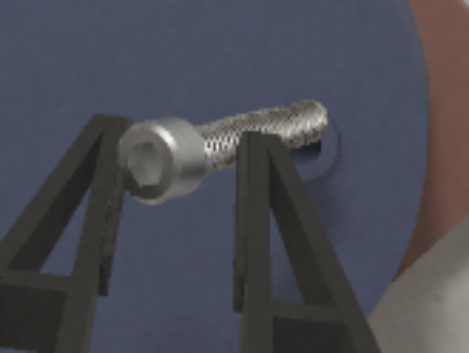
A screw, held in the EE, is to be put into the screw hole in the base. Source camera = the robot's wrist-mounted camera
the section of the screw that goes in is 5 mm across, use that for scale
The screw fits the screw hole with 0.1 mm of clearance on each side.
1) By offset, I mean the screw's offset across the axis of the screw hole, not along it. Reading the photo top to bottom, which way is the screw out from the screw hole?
Toward the top
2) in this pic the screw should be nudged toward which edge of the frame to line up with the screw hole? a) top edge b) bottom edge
b
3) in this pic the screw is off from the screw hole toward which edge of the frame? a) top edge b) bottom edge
a
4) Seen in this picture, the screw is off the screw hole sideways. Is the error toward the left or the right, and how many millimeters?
Toward the right, 3 mm
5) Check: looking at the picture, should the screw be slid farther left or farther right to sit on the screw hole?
Farther left
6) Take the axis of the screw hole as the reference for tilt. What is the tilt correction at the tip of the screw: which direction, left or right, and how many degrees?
Left, 22°
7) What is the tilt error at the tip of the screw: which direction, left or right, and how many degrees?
Right, 22°
